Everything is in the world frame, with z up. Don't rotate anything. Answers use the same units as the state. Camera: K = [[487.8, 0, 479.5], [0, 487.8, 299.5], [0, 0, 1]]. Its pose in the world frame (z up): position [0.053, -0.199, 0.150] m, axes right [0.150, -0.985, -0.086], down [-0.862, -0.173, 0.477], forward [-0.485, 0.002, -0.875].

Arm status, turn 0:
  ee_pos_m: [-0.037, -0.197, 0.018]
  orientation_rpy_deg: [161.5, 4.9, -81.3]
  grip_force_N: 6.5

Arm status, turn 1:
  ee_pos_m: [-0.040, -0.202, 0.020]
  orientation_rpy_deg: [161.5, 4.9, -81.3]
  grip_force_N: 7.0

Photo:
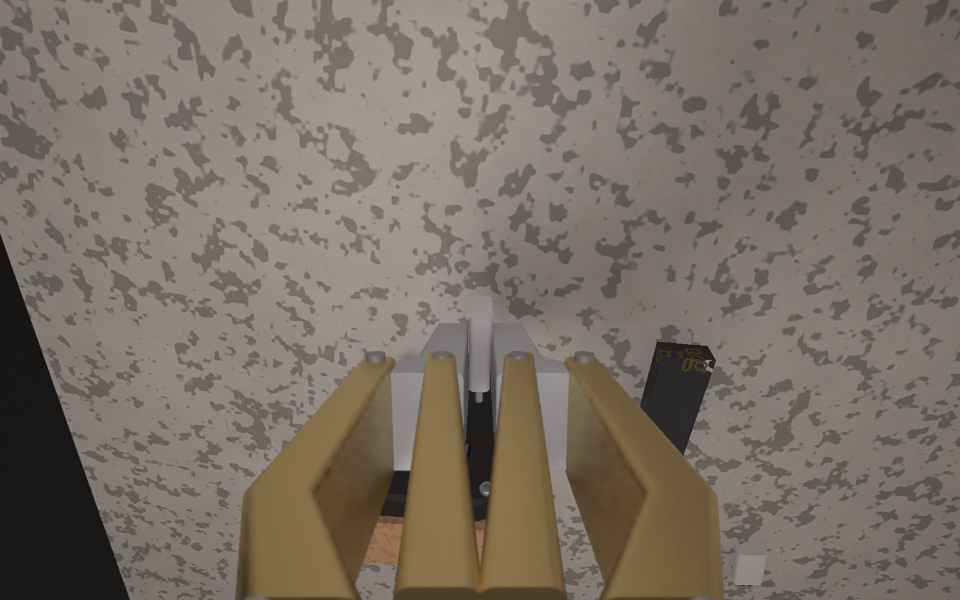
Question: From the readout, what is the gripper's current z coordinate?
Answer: 0.020 m
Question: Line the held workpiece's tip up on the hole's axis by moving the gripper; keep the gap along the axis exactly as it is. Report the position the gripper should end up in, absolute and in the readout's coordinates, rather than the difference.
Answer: [-0.041, -0.198, 0.021]
